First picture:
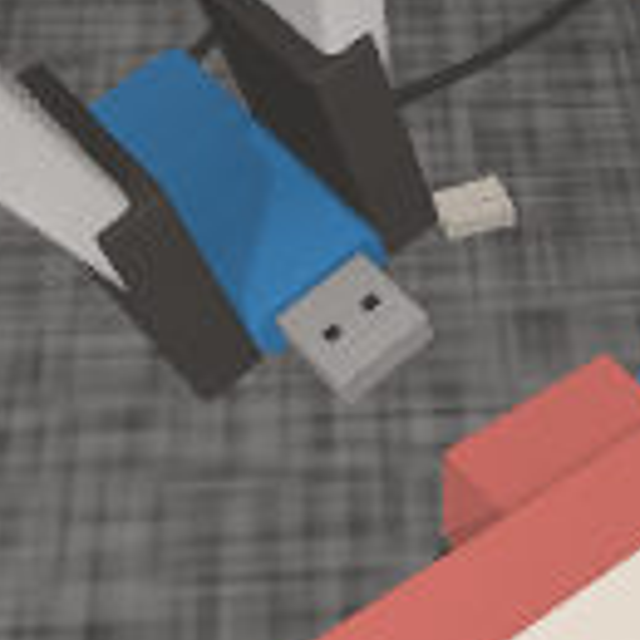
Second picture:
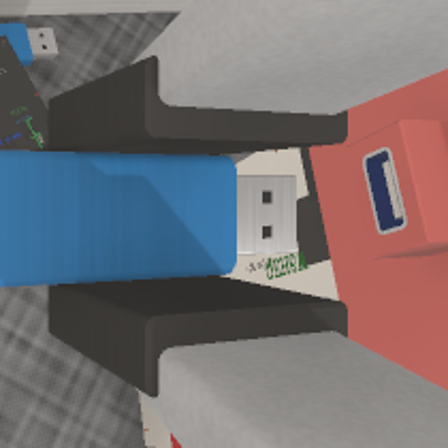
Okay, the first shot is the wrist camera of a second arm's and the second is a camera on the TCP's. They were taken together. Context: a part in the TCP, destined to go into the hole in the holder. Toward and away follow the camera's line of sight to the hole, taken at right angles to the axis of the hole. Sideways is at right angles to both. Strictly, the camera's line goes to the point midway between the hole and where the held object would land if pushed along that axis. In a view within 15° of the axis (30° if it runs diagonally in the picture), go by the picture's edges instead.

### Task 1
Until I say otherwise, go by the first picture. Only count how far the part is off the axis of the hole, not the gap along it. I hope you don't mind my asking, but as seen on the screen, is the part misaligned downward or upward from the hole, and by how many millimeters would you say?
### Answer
Downward, 3.8 mm

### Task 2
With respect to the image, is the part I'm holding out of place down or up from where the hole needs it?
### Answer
down
